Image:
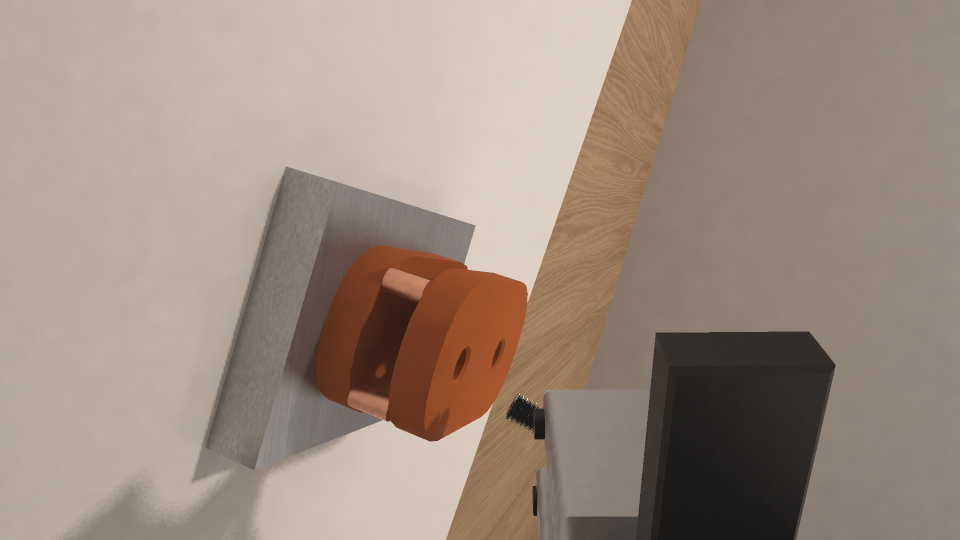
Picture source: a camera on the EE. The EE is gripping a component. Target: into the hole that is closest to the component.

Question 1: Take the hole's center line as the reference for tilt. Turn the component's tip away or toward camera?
away
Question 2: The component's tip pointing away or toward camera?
toward
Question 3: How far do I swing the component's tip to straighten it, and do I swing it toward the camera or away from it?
6.5°, away from the camera
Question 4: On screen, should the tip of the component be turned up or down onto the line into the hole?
down
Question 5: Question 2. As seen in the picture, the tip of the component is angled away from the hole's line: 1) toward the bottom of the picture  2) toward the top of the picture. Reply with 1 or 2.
2
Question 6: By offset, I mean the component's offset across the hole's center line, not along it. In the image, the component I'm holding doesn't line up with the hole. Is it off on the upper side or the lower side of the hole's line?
lower
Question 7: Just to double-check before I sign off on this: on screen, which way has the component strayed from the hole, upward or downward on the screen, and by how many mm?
Downward, 4 mm
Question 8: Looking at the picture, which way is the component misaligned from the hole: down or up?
Down
